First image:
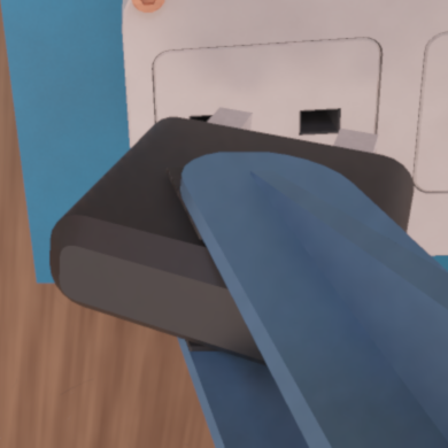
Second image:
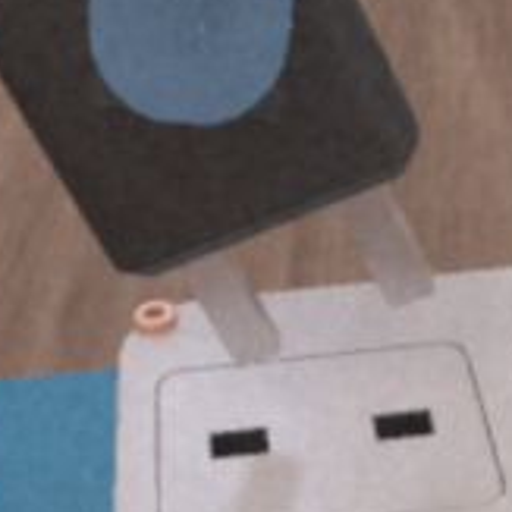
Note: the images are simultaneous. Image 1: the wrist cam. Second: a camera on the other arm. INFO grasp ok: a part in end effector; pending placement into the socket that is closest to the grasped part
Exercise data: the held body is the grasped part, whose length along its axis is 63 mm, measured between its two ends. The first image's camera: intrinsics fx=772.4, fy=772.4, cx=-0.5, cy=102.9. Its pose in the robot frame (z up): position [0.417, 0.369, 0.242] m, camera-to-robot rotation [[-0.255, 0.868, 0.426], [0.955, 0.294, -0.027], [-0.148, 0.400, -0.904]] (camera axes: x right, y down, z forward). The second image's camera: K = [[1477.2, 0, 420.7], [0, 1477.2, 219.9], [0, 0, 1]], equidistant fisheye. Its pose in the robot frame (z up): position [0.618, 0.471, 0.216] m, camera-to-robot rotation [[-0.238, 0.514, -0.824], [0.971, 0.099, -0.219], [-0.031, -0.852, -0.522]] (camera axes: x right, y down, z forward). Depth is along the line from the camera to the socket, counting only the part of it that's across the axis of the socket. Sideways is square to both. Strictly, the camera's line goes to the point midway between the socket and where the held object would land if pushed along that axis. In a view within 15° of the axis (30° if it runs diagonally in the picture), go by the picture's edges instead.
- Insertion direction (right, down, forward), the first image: [0.15, -0.40, 0.90]
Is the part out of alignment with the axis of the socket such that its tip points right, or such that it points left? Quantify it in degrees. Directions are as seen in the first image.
Right, 18°
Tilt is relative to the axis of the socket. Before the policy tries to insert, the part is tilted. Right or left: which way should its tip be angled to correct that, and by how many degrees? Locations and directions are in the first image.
Left, 18 degrees
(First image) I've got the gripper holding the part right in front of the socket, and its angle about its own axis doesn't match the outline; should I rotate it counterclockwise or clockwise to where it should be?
Rotate it 6° counterclockwise.
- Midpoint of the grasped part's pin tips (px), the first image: x=294, y=129
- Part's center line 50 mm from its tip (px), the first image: x=222, y=256
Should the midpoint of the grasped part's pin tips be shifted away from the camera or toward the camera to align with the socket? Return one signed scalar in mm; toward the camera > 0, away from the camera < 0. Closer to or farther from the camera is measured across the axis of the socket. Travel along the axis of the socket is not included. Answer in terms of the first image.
-3.8
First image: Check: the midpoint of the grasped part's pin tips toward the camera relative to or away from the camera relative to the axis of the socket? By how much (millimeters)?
Toward, 3.8 mm
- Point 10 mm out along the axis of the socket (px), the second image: x=316, y=374
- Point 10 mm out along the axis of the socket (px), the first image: x=272, y=146
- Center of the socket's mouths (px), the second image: x=321, y=434
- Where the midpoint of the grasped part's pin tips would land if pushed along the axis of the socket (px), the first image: x=281, y=100
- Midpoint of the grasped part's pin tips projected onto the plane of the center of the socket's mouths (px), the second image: x=342, y=407
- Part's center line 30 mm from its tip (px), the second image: x=232, y=137
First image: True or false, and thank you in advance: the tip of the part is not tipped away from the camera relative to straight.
False
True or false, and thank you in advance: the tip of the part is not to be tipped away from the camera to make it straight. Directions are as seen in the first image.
True
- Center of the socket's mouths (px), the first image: x=263, y=124
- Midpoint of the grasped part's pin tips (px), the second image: x=336, y=325
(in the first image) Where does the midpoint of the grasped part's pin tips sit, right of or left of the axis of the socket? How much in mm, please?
Right, 5.0 mm
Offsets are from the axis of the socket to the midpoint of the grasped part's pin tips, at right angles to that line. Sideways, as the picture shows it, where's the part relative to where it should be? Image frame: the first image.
Too far right
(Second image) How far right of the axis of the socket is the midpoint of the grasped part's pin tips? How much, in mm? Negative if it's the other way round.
3.2
